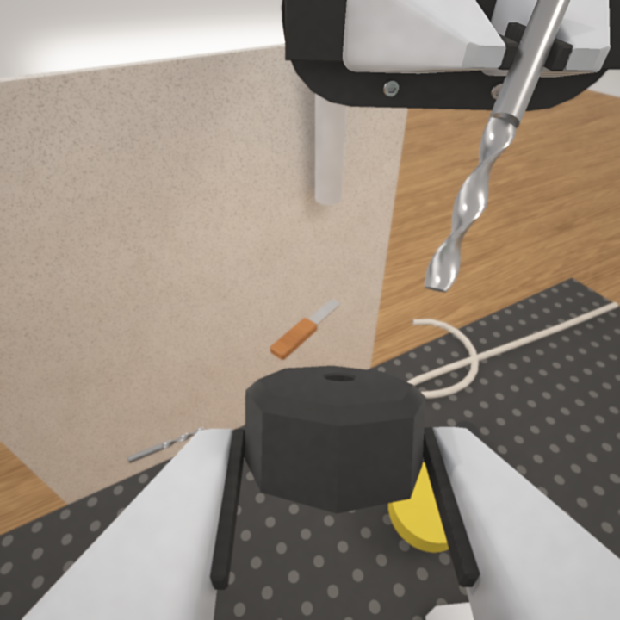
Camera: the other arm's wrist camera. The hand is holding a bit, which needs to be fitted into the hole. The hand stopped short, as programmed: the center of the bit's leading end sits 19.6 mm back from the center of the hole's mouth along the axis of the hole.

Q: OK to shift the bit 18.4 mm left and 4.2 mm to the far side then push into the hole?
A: No. Swing the bit's back end 20° left and 9° to the near side, pivoting on its leading end. Then make that move, and guide it straight in.
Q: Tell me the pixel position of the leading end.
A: [435, 289]
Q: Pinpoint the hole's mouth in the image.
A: [339, 376]
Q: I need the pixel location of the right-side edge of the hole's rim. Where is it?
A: [355, 378]
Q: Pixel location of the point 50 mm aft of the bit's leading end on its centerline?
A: [532, 53]
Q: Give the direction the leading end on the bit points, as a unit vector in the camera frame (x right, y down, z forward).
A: [-0.38, 0.92, -0.01]
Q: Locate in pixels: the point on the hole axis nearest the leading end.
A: [342, 286]
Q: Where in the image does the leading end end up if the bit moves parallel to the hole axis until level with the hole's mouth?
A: [430, 388]
